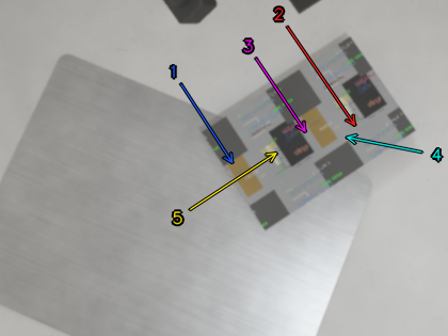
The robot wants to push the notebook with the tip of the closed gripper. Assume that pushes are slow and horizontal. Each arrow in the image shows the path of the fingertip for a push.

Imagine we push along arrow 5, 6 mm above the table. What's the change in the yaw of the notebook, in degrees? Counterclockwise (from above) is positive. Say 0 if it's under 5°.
0

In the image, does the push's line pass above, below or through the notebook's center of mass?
Through it

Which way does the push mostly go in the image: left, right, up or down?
right
